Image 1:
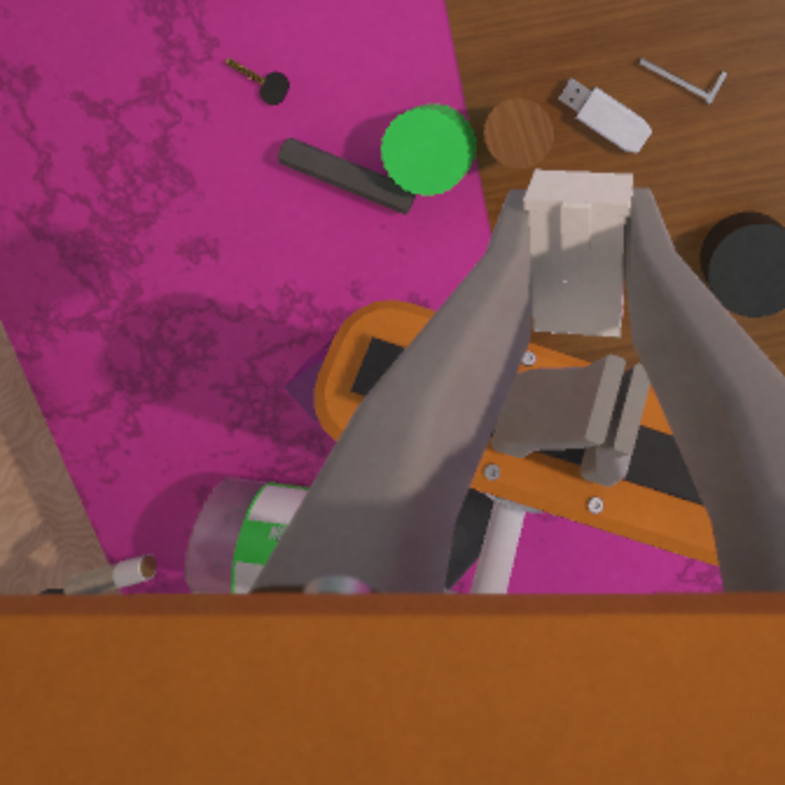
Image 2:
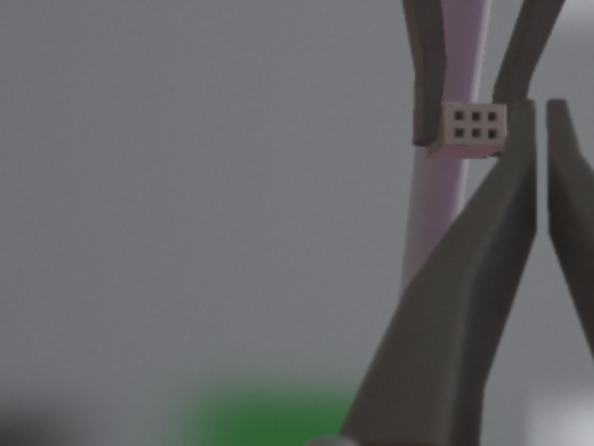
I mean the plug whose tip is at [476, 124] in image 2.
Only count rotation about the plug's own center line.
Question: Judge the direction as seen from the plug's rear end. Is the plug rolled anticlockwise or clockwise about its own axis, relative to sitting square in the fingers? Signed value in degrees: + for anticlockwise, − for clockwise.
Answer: -7
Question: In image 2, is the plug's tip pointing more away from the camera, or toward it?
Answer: Toward
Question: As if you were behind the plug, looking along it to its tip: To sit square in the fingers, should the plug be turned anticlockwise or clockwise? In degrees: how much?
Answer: Anticlockwise, 7 degrees
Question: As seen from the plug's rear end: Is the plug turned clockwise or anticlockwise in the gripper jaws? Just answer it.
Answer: Clockwise
